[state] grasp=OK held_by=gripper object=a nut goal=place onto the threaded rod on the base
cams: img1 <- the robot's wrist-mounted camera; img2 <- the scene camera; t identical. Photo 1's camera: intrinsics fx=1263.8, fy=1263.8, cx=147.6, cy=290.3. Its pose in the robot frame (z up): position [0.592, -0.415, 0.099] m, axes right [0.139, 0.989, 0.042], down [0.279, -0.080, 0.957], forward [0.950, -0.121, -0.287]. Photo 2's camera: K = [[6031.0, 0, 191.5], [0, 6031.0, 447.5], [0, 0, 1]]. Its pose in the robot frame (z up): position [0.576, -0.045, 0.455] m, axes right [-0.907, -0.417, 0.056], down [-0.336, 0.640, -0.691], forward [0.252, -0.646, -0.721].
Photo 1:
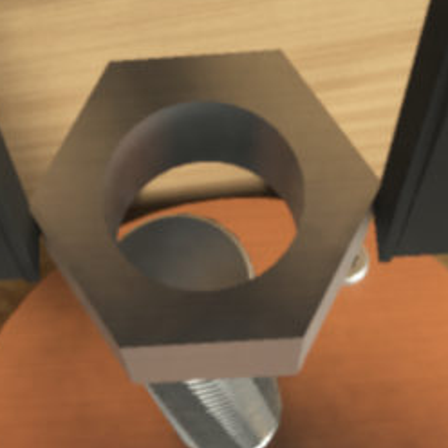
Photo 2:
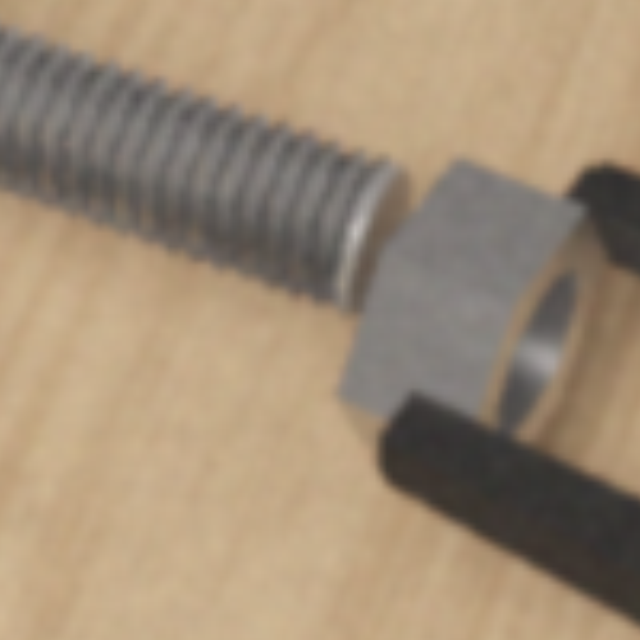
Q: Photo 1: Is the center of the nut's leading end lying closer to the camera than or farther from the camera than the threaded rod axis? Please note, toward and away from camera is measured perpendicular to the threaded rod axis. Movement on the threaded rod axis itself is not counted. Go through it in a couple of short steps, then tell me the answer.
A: Photo 1: leading end at (206,246), threaded rod at (175,286)
Photo 2: leading end at (406,299), threaded rod at (380,242)
Let g be the gap along the axis, d the offset away from photo 1's camera, and s the offset to the right in photo 1
s ≈ 4.1 mm
In photo 1 it looks 2.3 mm out along the axis: 0.31 g + 0.95 d - 0.05 s = 2.3
In photo 2 it looks 4.1 mm out along the axis: 0.97 g + 0.21 d - 0.11 s = 4.1
Solving: g = 4.4 mm, d = 1.2 mm
So: farther
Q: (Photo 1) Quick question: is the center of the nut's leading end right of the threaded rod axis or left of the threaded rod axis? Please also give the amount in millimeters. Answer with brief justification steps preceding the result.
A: Leading end at (206,246), threaded rod at (175,286)
Gap along the axis ≈ 4.4 mm
Pushed straight on, it lands at (211,260)
Its miss has a component of 42.9 px right
Scale that way ≈ 10.35 px/mm
Offset = 42.9 / 10.35 = 4.1 mm
So: 4.1 mm right
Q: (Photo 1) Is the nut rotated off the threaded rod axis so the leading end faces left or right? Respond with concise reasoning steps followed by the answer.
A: Leading end at (206,246)
10 mm back along its center line: (203,209)
If it were straight, that would be at (195,209)
The difference has a component of 7.8 px right
At about 11.65 px/mm, that's 7.8 / 11.65 = 0.7 mm
Its tail end leans asin(0.7 / 10) = 4° that way, so its leading end points left
So: left
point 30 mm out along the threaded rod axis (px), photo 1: (127,172)
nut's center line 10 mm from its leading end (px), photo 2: (502,340)
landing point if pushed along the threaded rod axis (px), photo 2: (363,284)
